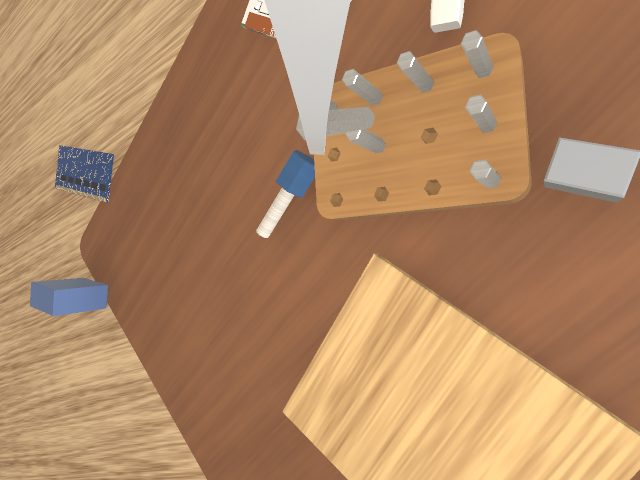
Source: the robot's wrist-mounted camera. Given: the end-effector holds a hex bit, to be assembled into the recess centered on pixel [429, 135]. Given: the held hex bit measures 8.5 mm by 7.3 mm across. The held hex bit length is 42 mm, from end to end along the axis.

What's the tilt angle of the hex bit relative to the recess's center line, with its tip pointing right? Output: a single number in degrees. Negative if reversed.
0

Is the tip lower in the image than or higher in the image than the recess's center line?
lower

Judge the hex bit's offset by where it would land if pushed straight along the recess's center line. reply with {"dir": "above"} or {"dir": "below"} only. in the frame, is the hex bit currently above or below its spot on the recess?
{"dir": "below"}

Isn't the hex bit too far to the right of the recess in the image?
No

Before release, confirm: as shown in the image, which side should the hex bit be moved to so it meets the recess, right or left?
Right

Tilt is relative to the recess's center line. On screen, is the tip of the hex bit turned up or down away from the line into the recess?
up

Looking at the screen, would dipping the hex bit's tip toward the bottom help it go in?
Yes

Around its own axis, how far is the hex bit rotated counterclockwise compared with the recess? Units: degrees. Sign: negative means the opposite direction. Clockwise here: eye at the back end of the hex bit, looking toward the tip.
0

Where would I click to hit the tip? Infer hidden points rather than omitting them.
[365, 118]

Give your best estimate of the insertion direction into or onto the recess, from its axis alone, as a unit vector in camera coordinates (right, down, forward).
[0.51, 0.00, 0.86]

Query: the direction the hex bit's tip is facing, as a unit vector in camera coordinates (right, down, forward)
[0.49, -0.30, 0.82]

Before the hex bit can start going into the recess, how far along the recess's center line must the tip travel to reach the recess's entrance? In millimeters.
65.1 mm

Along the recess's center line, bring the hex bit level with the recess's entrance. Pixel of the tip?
[418, 151]
